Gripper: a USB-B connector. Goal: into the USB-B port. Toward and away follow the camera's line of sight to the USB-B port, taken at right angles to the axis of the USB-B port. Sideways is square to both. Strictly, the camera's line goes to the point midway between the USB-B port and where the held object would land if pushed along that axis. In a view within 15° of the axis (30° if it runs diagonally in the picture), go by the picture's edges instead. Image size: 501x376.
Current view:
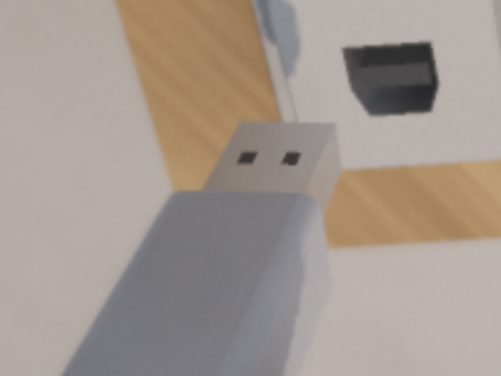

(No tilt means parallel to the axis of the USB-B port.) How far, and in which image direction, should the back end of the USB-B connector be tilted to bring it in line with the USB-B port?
2° to the right

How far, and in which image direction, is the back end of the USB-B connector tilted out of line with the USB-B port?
2° to the left

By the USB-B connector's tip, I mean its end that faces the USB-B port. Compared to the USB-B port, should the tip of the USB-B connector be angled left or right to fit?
Left.

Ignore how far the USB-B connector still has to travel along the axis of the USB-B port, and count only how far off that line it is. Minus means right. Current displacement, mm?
5.7 mm

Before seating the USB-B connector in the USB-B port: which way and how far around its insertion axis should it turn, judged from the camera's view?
counterclockwise 5°

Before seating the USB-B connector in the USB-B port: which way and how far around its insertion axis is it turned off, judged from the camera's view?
clockwise 5°

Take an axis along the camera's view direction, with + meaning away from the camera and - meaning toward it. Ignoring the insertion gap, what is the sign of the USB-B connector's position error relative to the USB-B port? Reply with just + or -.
+
